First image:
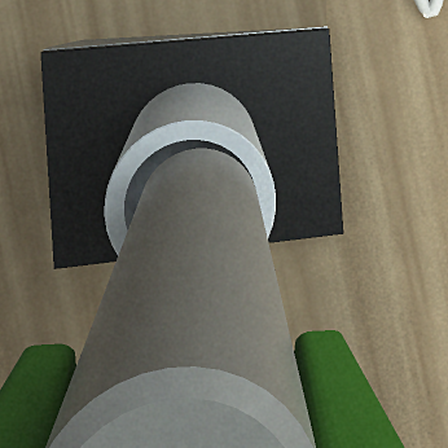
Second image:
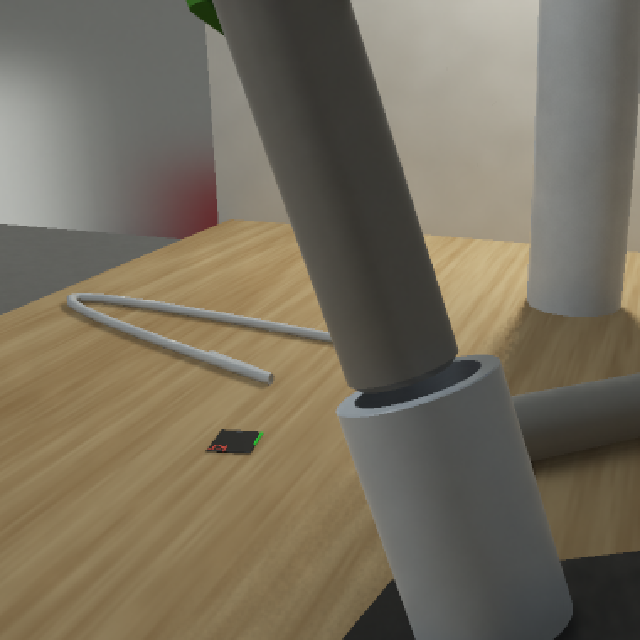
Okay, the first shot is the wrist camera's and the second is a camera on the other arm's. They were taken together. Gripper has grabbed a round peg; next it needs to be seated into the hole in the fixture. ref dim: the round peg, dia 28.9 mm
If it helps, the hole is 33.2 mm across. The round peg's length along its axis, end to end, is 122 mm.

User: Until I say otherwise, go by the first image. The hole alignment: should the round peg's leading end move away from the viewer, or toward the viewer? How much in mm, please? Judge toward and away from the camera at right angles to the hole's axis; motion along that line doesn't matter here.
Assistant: 0.9 mm away

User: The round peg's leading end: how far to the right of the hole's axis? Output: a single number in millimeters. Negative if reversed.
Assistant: 2.0

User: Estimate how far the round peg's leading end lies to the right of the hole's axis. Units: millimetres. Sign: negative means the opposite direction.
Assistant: 2.0

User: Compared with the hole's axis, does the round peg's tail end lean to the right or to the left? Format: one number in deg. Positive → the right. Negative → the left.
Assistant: -1

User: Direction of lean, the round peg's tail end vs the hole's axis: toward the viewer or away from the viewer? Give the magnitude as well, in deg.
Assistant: 2° toward

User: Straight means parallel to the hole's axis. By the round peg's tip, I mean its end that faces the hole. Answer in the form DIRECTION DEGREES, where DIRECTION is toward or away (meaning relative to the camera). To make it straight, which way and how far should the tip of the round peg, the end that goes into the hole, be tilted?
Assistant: toward 2
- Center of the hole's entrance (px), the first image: (191, 206)
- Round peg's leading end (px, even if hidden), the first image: (199, 205)
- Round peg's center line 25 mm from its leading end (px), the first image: (197, 235)
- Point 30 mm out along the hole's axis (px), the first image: (190, 246)
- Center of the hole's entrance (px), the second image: (417, 383)
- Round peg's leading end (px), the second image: (405, 373)
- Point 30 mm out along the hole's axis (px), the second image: (380, 267)
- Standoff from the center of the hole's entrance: 3.2 mm
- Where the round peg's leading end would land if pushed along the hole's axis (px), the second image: (409, 385)
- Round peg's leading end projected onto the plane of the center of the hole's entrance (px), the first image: (199, 202)

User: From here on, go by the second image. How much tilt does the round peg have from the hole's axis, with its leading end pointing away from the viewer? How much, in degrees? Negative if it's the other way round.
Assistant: 2
